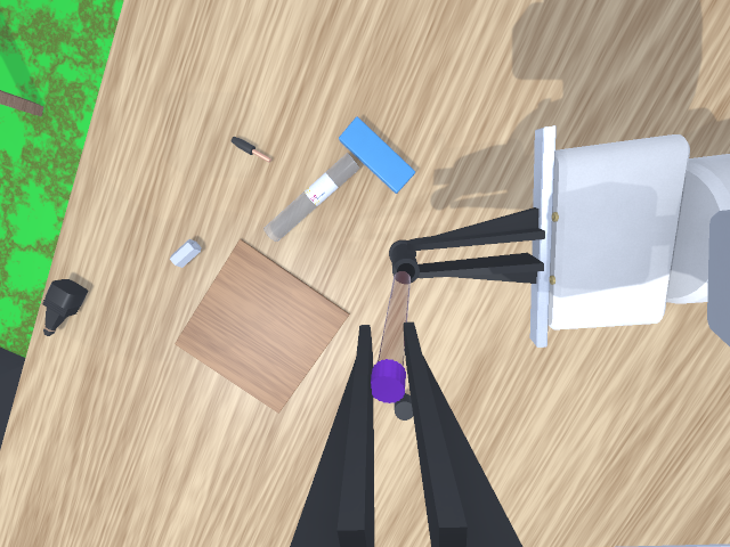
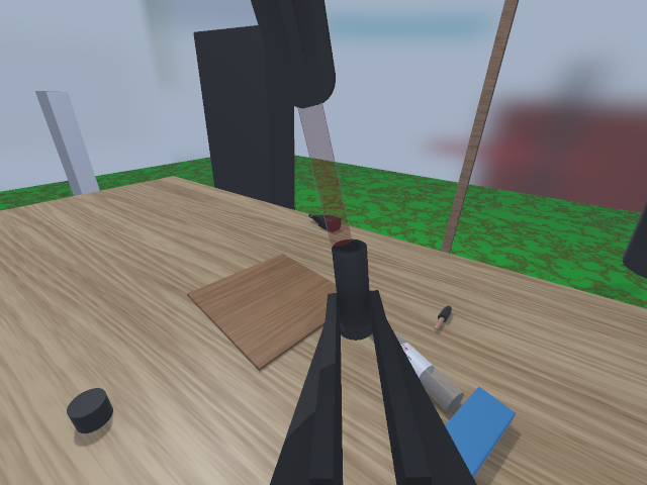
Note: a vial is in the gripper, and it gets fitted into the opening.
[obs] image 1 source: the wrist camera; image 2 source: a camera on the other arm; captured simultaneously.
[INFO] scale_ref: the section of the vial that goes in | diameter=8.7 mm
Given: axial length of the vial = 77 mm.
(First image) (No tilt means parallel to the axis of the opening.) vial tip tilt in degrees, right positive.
7

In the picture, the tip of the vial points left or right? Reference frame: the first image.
right

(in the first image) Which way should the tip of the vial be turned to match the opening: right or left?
Left

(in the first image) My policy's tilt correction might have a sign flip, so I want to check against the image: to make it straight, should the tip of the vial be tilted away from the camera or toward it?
The tip should be tilted away from the camera.

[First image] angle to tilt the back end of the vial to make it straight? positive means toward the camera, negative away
+7°

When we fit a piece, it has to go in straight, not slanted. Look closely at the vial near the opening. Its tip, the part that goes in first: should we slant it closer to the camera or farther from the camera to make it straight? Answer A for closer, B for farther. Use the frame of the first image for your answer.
B

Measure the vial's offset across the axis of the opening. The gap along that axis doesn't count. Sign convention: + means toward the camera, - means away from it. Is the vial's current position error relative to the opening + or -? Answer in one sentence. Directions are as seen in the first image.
The error is -.

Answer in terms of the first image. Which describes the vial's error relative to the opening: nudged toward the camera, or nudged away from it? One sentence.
It's nudged away from the camera.

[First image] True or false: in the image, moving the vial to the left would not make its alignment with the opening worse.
False
